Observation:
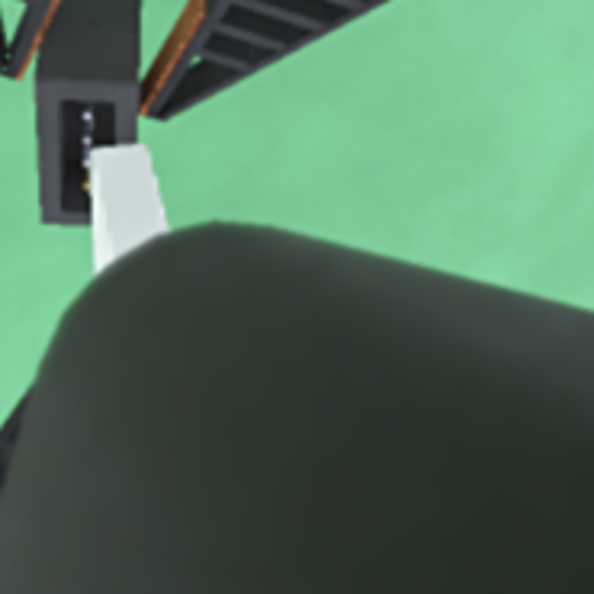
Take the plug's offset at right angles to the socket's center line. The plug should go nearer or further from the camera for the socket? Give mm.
Further, 4 mm.

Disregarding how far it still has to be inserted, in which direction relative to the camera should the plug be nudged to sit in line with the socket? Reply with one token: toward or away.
away

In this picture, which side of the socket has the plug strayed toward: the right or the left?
It has strayed toward the right.

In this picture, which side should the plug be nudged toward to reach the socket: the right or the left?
It should be nudged toward the left.

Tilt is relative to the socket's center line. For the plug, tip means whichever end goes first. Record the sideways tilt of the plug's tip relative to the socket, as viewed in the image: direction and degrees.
Left, 10.3°

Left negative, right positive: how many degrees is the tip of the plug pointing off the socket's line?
-10.3°
